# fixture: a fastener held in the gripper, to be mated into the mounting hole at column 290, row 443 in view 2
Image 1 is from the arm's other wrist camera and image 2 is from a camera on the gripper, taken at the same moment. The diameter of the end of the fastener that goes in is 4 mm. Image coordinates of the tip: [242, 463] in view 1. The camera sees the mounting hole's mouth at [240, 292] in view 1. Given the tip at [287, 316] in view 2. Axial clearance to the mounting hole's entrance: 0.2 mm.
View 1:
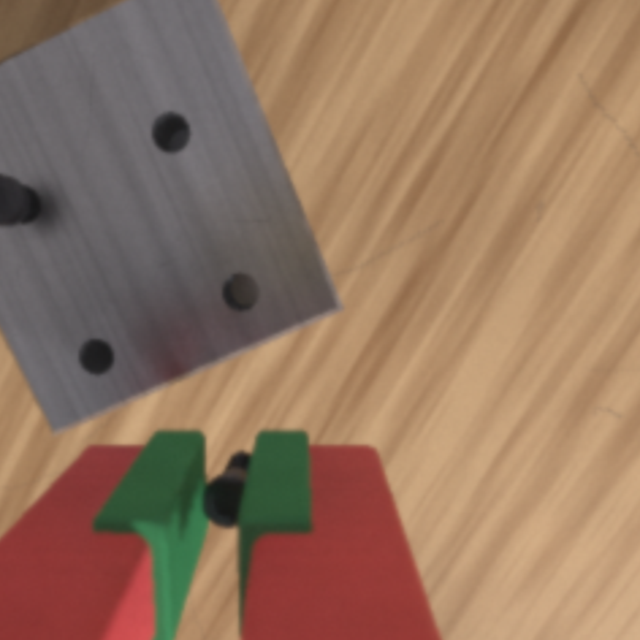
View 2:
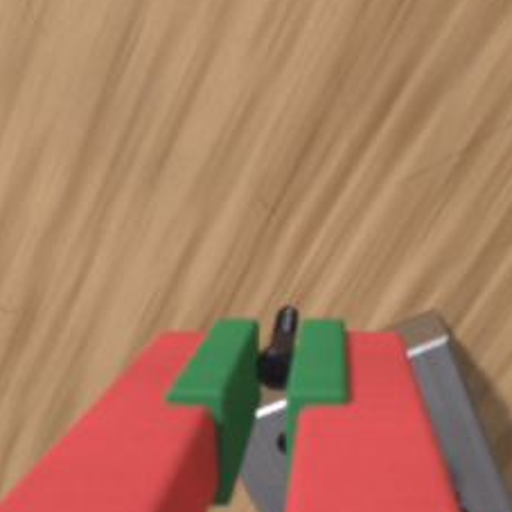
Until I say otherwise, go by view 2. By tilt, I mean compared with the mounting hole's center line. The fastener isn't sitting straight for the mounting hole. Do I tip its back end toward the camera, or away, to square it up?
Toward
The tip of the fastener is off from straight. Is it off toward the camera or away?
toward
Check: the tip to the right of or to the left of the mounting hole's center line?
Left
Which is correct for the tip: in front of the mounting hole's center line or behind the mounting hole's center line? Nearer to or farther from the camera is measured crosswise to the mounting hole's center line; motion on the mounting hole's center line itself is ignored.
In front
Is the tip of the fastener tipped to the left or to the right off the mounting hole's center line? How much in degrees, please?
1° left
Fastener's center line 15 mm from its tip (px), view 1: [233, 487]
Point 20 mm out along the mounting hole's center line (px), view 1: [227, 299]
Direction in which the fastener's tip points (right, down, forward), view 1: [0.04, -0.20, 0.98]
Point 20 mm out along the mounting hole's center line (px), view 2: [281, 503]
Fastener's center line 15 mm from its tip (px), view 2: [281, 349]
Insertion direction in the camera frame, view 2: [0.03, -0.33, 0.94]
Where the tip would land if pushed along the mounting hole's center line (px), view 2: [288, 316]
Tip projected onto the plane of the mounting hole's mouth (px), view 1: [242, 463]
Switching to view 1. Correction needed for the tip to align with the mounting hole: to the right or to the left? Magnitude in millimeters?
0.0 mm
